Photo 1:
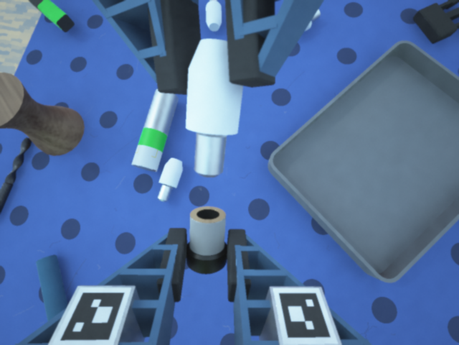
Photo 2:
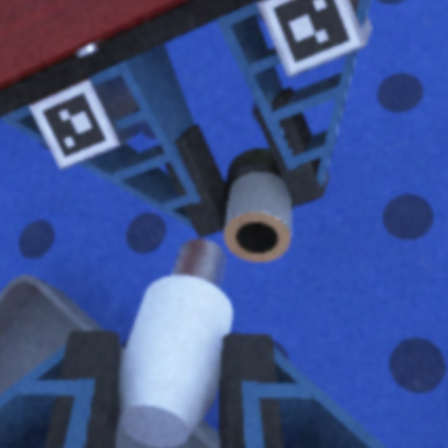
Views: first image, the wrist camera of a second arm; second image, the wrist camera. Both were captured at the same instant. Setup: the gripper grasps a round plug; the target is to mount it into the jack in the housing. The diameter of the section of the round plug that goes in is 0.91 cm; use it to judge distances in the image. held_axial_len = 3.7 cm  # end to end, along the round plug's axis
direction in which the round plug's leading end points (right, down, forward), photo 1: [-0.11, 0.94, 0.33]
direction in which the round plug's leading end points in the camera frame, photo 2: [0.16, -0.57, 0.80]
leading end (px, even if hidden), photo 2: (203, 252)

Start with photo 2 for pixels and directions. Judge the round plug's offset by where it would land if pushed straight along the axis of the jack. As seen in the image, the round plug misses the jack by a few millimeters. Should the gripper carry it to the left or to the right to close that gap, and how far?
To the right, 10.4 mm

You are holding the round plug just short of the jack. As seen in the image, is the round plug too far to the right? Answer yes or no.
No
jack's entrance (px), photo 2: (257, 237)
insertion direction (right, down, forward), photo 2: [0.10, -0.59, 0.80]
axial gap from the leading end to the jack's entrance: 23.9 mm
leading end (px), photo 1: (208, 174)
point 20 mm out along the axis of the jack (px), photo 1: (209, 169)
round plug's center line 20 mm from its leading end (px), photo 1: (213, 108)

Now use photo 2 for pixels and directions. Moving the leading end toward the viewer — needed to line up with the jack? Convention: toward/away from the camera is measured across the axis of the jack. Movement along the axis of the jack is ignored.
no

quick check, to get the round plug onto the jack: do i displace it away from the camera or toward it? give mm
away from the camera, 16.1 mm

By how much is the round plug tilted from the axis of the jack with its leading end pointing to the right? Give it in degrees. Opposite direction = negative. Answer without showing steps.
+4
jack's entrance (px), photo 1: (208, 214)
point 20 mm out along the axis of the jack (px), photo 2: (251, 303)
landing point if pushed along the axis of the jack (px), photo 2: (217, 175)
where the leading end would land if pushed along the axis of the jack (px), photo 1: (206, 239)

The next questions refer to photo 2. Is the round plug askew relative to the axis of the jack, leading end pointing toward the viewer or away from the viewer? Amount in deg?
0°
